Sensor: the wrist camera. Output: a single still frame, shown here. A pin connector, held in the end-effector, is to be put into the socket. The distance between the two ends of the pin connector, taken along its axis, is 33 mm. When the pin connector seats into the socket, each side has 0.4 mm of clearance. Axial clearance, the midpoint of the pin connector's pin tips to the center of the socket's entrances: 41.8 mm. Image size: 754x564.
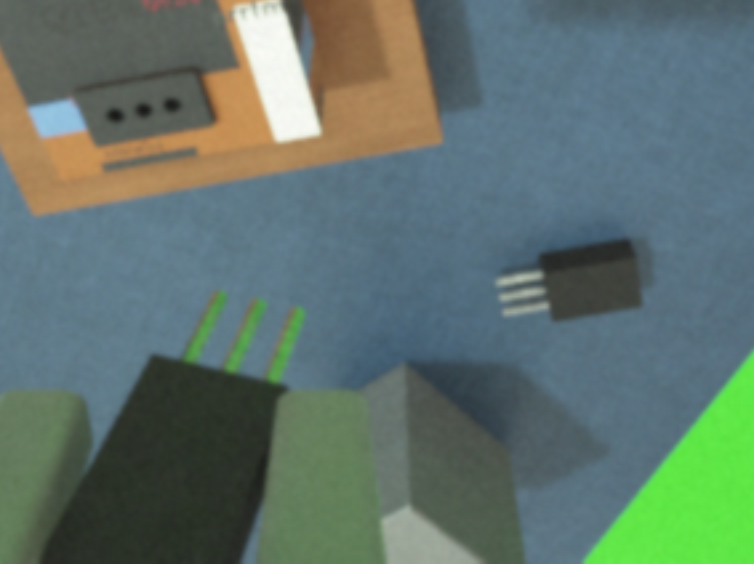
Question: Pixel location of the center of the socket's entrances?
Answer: (143, 111)
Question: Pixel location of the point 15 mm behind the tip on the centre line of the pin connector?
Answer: (206, 420)
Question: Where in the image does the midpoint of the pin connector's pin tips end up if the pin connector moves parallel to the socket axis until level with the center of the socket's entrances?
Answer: (290, 101)
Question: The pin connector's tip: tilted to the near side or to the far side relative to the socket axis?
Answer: near side
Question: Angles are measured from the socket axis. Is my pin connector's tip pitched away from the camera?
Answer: No.
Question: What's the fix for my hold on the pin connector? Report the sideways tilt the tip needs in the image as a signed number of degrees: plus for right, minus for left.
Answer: -13°
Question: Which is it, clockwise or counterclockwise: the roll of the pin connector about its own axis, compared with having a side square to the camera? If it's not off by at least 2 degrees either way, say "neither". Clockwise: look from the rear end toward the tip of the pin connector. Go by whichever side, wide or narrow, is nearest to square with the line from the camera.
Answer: counterclockwise
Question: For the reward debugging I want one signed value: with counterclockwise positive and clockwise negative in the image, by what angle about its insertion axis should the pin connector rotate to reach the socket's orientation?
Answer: 12°
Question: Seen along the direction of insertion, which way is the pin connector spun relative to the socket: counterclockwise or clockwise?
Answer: It's spun clockwise.
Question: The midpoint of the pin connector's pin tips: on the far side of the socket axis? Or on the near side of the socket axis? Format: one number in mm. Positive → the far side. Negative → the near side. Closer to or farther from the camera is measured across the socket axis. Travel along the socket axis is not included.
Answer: -9.5
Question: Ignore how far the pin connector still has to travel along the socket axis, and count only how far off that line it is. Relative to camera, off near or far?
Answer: Near
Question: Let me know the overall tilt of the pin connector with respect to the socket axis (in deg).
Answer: 15
